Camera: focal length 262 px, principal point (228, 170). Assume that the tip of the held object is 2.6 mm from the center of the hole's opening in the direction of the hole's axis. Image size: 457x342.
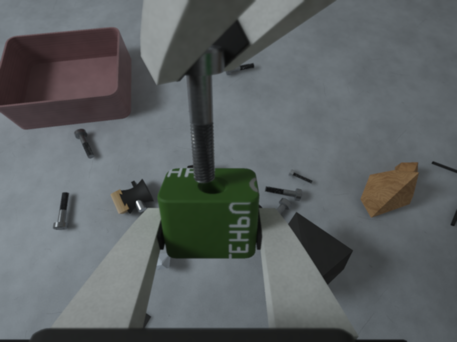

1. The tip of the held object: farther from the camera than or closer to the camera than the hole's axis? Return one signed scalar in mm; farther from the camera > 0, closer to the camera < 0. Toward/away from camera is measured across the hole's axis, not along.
1.1
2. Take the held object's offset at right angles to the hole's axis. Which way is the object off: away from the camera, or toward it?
away
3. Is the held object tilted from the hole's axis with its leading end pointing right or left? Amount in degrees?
0 degrees
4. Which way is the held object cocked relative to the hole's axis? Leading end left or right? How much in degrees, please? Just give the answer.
0 degrees
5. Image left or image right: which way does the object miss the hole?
Image left
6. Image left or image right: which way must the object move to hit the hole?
Image right
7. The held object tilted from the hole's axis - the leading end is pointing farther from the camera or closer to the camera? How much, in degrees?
1 degree farther
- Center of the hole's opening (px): (213, 185)
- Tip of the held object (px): (204, 178)
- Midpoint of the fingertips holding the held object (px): (192, 65)
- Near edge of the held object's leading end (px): (204, 183)
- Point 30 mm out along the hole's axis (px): (210, 106)
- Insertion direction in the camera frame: [0.00, 0.87, 0.50]
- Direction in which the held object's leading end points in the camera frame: [0.00, 0.85, 0.52]
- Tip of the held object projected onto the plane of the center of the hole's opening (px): (204, 183)
